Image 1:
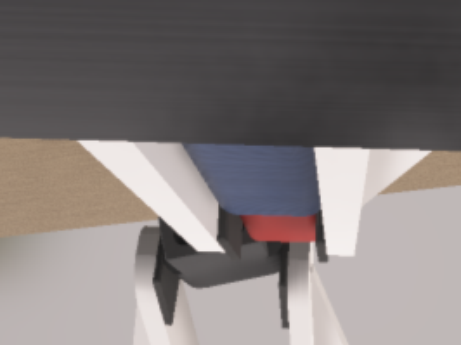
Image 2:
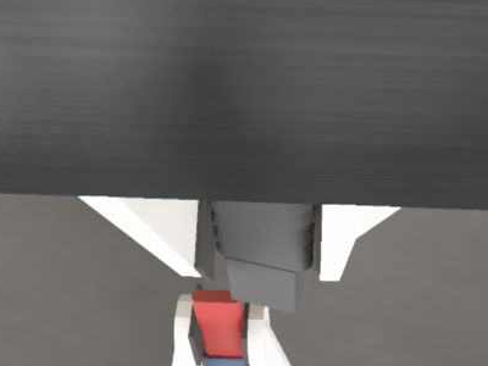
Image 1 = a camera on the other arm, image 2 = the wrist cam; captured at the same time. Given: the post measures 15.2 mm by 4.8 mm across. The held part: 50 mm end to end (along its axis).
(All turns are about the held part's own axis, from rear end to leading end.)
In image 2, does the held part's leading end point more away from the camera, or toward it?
away
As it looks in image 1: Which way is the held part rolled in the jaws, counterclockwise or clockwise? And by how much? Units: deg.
13° counterclockwise
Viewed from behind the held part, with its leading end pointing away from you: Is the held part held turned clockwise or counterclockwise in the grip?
clockwise
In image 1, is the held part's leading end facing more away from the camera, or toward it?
toward
